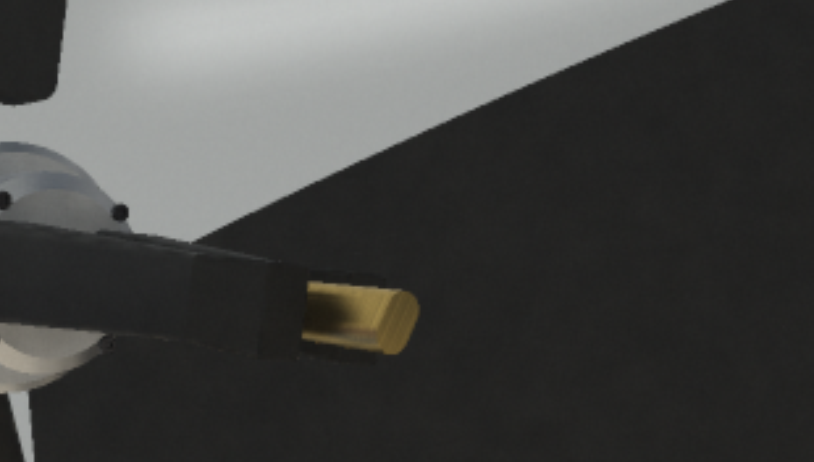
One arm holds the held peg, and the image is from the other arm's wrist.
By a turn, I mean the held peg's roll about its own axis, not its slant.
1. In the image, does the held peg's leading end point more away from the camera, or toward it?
toward
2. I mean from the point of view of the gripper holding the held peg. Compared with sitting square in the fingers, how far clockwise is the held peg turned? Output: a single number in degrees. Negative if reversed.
-23
